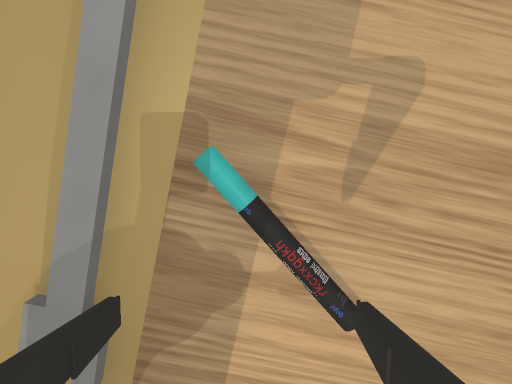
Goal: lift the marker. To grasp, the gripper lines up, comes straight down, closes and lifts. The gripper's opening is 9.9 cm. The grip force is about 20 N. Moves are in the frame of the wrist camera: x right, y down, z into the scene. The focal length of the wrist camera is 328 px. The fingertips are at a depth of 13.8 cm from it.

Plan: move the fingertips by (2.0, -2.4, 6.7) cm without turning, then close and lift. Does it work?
Yes
